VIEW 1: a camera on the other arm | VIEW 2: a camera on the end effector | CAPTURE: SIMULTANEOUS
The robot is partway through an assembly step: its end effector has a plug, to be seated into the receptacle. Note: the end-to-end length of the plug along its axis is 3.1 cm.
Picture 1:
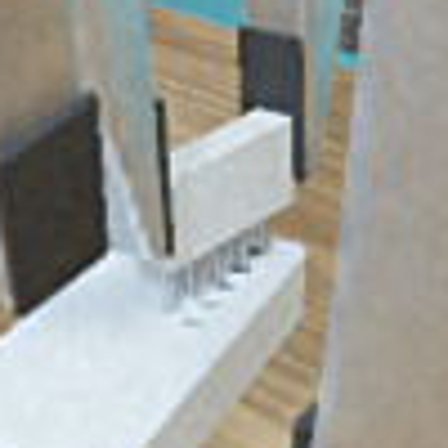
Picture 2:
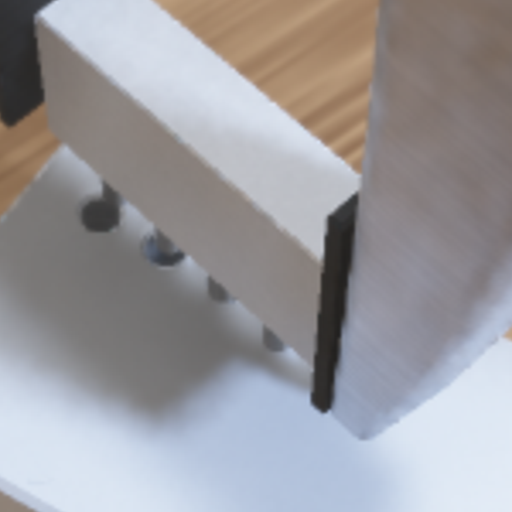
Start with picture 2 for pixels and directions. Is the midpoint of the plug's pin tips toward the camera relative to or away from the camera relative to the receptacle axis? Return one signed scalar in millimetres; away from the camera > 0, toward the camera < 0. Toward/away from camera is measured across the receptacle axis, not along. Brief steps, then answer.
Picture 2: leading end at (223, 288), receptacle at (231, 281)
Picture 1: leading end at (219, 280), receptacle at (225, 284)
Let g be the gap along the axis, d the offset away from picture 2's camera, and s the offset to the right in picture 2
s ≈ -0.8 mm
In picture 2 it looks -0.8 mm out along the axis: 0.55 g + 0.83 d = -0.8
In picture 1 it looks 0.8 mm out along the axis: 0.87 g + 0.03 d - 0.5 s = 0.8
Solving: g = 0.5 mm, d = -1.3 mm
=> -1.3

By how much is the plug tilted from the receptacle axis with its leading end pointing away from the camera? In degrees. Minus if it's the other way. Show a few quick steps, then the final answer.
If it were straight, the plug would be seen about 33° from end-on
It's seen about 29° from end-on
Its back end leans 33 - 29 = 4° toward the camera, so its leading end points away from the camera
=> 4

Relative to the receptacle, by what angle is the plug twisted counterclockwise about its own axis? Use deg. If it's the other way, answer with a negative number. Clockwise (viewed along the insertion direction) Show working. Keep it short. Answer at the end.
Across its leading end, its midline runs from (212, 298) to (234, 279)
Matched to the receptacle, that would run from (215, 300) to (231, 277)
So it's rolled about 15° clockwise
=> -15

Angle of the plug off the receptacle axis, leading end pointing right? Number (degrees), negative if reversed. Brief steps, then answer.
Leading end at (223, 288)
30 mm back along its center line: (223, 124)
If it were straight, that would be at (239, 107)
The difference has a component of 13.8 px left
At about 11.12 px/mm, that's 13.8 / 11.12 = 1.2 mm
Its back end leans asin(1.2 / 30) = 2° that way, so its leading end points right
=> 2

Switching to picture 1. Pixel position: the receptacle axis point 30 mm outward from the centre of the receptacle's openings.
(229, 155)

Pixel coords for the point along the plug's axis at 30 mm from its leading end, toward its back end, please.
(212, 149)

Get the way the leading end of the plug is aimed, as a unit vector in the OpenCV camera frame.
[0.04, 0.85, 0.53]

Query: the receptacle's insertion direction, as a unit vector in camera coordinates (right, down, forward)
[-0.03, 0.83, 0.56]

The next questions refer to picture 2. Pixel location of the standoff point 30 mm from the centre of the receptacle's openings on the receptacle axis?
(248, 100)

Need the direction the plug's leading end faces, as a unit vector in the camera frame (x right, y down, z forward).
[-0.02, 0.53, 0.85]

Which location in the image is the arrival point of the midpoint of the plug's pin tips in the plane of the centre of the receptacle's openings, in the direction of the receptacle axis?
(223, 291)

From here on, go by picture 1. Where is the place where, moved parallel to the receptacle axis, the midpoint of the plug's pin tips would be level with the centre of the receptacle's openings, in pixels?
(218, 282)
